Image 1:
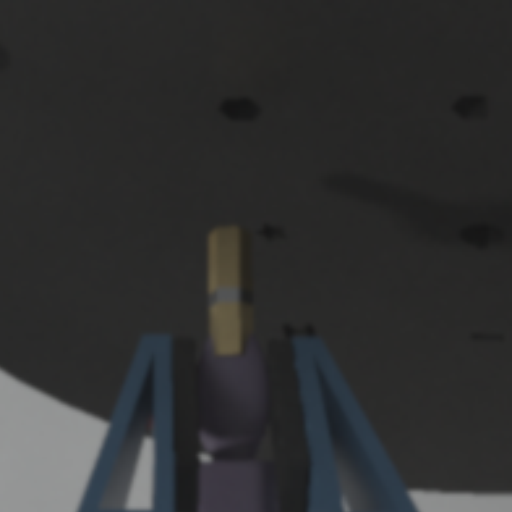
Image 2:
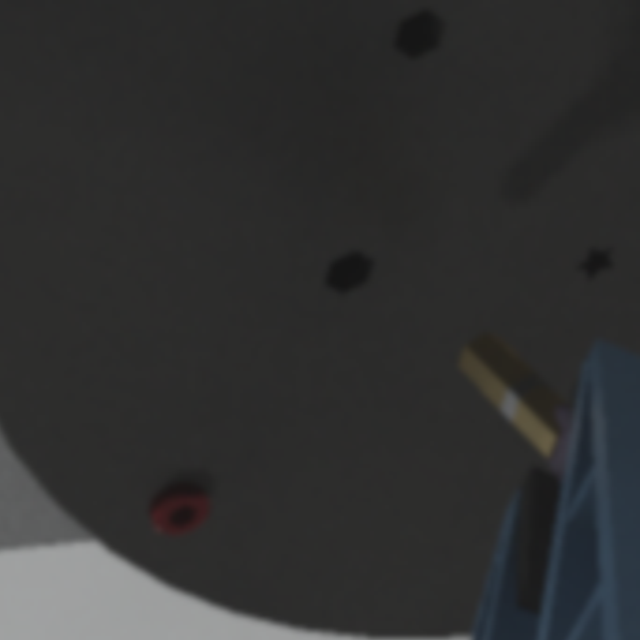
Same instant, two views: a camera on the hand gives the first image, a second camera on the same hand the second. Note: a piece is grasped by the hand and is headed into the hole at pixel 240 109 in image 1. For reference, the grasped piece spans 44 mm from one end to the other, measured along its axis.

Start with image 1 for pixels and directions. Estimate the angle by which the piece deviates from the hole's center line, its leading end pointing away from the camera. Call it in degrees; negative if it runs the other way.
-10

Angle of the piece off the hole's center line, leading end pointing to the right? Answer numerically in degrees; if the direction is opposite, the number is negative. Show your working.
Leading end at [230, 232]
20 mm back along its center line: [232, 443]
If it were straight, that would be at [209, 429]
The difference has a component of 25.1 px to the right
At about 11.05 px/mm, that's 25.1 / 11.05 = 2.3 mm
Its back end leans asin(2.3 / 20) = 7° that way, so its leading end points to the left
So: -7

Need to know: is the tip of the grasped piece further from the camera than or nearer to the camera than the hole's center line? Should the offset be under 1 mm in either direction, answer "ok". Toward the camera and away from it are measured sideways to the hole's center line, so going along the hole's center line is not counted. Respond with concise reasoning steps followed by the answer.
Image 1: leading end at [230, 232], hole at [240, 109]
Image 2: leading end at [478, 351], hole at [349, 272]
Let g be the gap along the axis, d the offset away from image 1's camera, and s the offset to the right in image 1
s ≈ 0.3 mm
In image 1 it looks 12.0 mm out along the axis: 0.83 g + 0.56 d = 12.0
In image 2 it looks 6.1 mm across the axis (right is positive): 0.67 d + 0.74 s = 6.1
Solving: g = 8.5 mm, d = 8.8 mm
So: further
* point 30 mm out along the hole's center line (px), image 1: [208, 404]
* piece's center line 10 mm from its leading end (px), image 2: [552, 424]
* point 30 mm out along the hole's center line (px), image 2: [495, 535]
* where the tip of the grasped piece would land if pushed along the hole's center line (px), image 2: [438, 282]
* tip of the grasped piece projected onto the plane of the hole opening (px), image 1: [238, 157]
